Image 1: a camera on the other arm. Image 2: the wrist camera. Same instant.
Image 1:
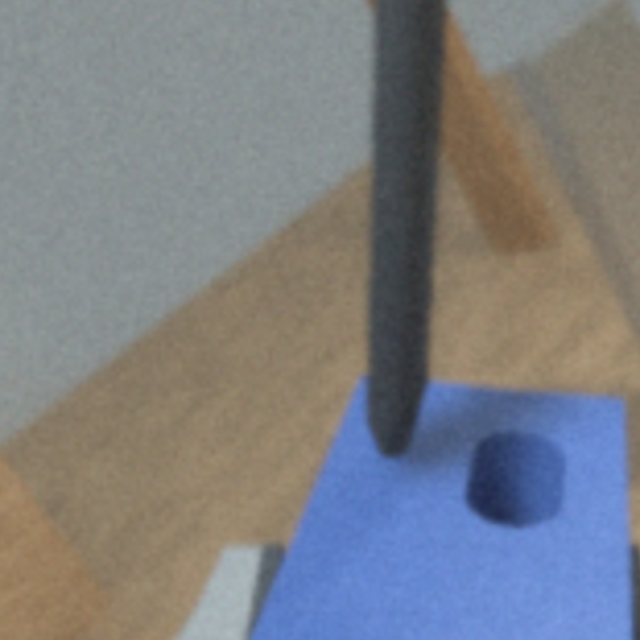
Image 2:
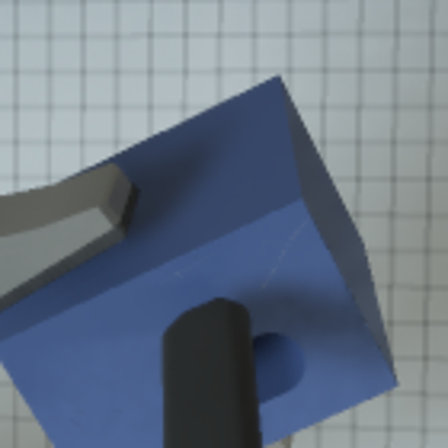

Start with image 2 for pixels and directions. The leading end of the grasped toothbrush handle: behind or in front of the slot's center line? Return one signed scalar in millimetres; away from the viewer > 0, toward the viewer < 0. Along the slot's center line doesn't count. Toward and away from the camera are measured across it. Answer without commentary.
-10.3

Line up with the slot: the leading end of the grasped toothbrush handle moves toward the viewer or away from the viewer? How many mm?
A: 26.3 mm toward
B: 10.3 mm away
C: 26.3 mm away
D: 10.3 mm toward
B

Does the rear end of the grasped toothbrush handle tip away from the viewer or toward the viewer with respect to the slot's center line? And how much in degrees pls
2 deg away

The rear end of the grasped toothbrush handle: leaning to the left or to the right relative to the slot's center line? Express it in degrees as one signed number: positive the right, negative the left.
0

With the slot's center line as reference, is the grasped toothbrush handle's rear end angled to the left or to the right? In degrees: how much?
0 deg

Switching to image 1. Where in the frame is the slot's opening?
(516, 476)

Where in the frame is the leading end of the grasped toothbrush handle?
(396, 438)

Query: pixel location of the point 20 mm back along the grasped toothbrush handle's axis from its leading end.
(404, 238)

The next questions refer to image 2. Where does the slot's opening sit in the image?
(246, 376)

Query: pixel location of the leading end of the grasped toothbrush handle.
(204, 313)

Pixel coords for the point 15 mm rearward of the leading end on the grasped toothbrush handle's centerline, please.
(208, 375)

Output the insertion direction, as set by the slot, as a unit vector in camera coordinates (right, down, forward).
[-0.05, -0.50, 0.86]

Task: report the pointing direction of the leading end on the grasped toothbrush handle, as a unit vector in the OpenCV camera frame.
[-0.05, -0.53, 0.85]

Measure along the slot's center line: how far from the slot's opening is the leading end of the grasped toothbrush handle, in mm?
2.9 mm

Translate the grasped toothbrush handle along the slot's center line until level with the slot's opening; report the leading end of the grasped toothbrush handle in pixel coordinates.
(204, 303)

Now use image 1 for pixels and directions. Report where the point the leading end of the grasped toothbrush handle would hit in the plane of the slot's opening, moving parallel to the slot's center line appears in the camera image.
(396, 465)
